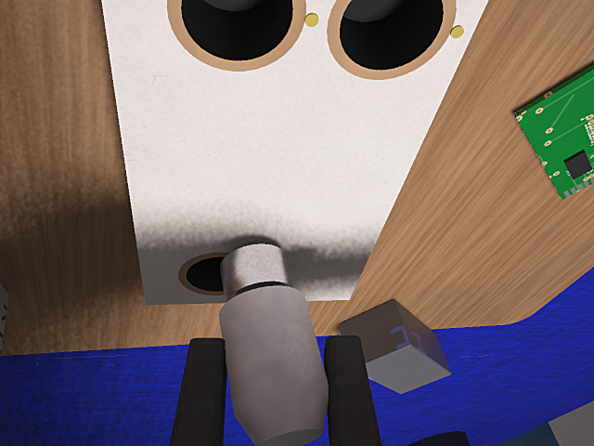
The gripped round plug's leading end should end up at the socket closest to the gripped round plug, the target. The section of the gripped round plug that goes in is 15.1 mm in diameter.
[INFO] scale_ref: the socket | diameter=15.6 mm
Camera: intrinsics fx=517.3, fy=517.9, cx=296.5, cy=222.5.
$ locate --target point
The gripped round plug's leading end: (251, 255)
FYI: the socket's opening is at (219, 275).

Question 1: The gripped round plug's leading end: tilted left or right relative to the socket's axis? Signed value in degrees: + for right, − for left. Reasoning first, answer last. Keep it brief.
Leading end at (251, 255)
30 mm back along its center line: (277, 380)
If it were straight, that would be at (260, 382)
The difference has a component of 17.1 px right
At about 5.11 px/mm, that's 17.1 / 5.11 = 3.3 mm
Its rear end leans asin(3.3 / 30) = 6° that way, so its leading end points left
So: -6

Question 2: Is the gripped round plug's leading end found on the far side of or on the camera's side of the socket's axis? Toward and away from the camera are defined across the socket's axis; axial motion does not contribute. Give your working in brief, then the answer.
Leading end at (251, 255), socket at (219, 275)
Gap along the axis ≈ 0.7 mm
Pushed straight in, it lands at (251, 252)
Its miss has a component of 20.4 px towards the camera
Scale that way ≈ 2.34 px/mm
Offset = 20.4 / 2.34 = 8.7 mm
So: Camera's side

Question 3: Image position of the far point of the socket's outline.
(220, 291)

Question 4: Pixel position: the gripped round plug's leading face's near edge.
(251, 242)

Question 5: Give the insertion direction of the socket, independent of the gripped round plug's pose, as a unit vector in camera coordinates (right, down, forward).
[-0.12, -0.79, 0.60]

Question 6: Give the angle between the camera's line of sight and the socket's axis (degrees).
58

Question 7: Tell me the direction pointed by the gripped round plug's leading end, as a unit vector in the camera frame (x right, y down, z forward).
[-0.22, -0.79, 0.57]

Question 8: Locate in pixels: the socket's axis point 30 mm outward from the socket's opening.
(222, 397)

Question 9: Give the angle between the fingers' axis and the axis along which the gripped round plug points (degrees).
11

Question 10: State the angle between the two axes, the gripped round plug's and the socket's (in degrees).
6
